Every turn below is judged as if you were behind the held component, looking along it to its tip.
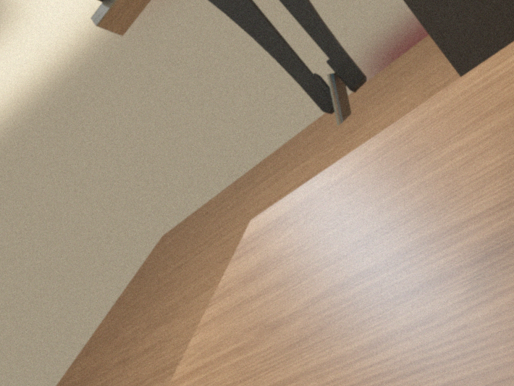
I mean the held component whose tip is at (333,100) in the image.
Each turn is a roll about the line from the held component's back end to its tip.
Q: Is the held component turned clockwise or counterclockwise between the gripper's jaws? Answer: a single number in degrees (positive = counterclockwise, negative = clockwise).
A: 30.9
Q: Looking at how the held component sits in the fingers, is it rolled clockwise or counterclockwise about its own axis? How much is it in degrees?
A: counterclockwise, 30.9 degrees
